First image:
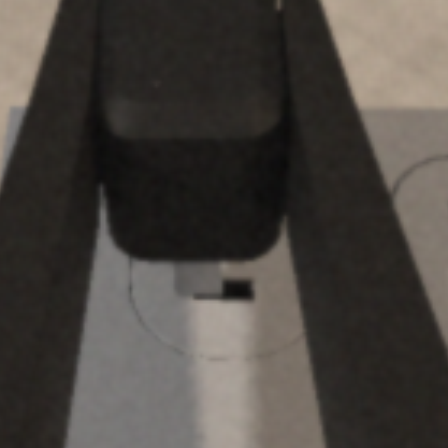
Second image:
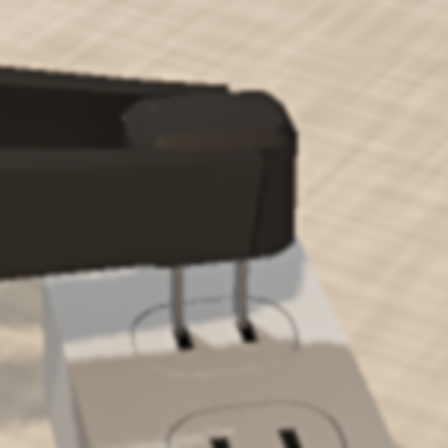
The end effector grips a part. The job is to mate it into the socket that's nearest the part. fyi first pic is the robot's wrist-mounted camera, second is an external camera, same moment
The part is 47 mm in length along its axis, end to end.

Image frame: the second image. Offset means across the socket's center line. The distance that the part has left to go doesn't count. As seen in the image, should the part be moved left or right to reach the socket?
Right

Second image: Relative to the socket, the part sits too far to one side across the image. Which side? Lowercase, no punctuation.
left

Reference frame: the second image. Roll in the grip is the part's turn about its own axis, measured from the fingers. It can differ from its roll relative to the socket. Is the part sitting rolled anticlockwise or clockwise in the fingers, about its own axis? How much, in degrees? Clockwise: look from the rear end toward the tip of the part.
0.0°

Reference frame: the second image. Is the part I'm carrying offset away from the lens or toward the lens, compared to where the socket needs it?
It's offset away from the lens.

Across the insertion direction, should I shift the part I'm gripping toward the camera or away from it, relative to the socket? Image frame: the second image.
I should shift it toward the camera.

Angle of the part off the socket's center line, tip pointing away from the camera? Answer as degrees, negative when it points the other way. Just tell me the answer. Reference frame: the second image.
-1.3
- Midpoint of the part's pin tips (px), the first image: (197, 250)
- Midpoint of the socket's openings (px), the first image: (222, 247)
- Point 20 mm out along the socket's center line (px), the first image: (223, 158)
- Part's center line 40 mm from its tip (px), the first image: (188, 55)
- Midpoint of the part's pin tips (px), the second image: (208, 325)
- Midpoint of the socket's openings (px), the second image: (215, 335)
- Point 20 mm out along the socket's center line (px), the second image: (216, 248)
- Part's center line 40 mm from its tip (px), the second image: (210, 145)
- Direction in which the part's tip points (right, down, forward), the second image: [-0.05, 0.89, 0.46]
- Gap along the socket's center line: 0.2 mm
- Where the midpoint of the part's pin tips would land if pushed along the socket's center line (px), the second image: (208, 326)
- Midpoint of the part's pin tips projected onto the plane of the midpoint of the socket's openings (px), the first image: (197, 250)
